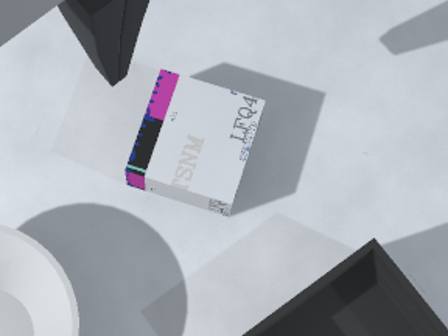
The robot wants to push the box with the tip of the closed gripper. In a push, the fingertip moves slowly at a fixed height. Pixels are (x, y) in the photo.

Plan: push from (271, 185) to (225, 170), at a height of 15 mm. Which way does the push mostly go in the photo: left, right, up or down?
left

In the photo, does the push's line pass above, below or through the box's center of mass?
Below it

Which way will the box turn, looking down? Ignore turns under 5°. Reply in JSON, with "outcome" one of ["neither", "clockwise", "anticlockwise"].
{"outcome": "clockwise"}
